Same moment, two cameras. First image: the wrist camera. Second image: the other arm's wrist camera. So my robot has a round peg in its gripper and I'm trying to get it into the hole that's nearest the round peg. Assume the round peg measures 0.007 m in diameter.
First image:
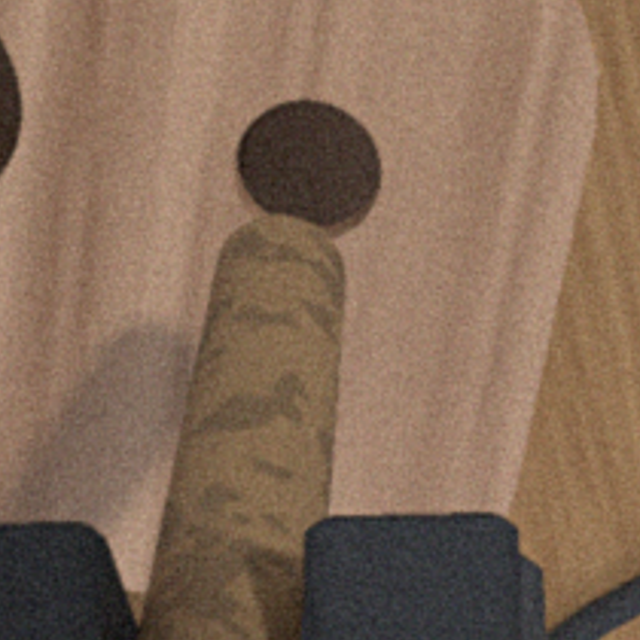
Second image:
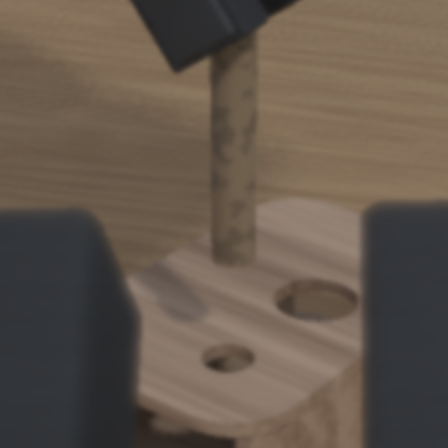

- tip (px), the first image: (280, 278)
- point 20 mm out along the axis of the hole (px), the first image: (288, 297)
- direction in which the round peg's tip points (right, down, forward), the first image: [-0.03, -0.52, 0.85]
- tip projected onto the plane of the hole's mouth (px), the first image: (300, 161)
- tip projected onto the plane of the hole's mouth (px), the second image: (233, 358)
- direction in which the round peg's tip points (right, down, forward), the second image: [-0.07, 0.86, 0.51]
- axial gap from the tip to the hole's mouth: 19.0 mm
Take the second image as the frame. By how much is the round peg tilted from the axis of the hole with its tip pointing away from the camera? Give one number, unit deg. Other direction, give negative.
0
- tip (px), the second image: (233, 257)
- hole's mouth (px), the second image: (228, 358)
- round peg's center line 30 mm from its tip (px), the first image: (242, 543)
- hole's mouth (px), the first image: (307, 172)
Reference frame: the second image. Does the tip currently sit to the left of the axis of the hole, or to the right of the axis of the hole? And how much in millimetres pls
right, 0.8 mm
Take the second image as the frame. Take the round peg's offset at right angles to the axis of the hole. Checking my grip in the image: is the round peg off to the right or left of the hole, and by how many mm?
Right, 0.8 mm
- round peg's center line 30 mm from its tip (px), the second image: (233, 83)
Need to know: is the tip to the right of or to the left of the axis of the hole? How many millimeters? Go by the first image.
left, 0.5 mm
